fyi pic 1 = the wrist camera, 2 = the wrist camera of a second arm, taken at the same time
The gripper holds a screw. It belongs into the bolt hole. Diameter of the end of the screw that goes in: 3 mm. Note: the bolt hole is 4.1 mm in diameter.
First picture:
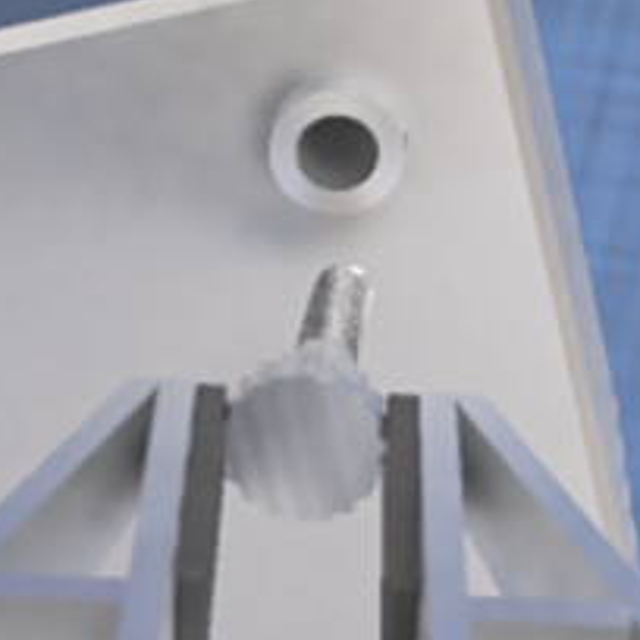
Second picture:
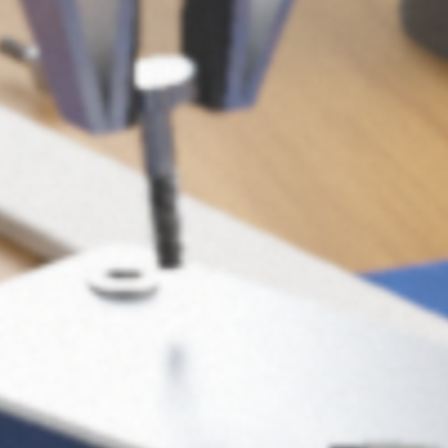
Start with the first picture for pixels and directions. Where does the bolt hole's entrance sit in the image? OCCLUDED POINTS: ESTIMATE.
(337, 153)
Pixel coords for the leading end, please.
(343, 291)
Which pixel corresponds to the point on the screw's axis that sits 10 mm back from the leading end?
(319, 380)
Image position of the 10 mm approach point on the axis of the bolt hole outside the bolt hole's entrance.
(333, 252)
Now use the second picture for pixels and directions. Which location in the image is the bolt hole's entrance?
(124, 274)
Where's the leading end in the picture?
(170, 268)
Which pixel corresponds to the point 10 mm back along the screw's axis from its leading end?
(158, 153)
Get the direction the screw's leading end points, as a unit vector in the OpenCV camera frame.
[0.13, 0.90, 0.41]
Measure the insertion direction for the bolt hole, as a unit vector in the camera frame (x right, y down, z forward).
[0.01, 0.90, 0.44]
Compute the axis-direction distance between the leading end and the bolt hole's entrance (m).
0.002
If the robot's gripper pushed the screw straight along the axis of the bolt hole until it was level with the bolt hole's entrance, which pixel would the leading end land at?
(170, 294)
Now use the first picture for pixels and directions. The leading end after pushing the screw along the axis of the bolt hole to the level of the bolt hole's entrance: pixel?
(343, 268)
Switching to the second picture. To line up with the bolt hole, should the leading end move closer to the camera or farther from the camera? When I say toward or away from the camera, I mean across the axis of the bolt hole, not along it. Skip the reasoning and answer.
Farther
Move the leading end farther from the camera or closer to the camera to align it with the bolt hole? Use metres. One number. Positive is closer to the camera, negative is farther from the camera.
-0.005
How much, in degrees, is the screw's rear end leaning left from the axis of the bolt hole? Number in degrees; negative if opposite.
7
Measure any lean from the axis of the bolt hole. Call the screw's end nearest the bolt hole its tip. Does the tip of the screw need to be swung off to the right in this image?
No.
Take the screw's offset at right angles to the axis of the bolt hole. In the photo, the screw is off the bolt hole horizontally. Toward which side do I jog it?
The left side
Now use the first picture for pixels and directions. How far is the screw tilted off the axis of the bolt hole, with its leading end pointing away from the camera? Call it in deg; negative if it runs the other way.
5
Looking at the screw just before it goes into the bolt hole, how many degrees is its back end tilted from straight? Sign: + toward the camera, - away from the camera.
+5°
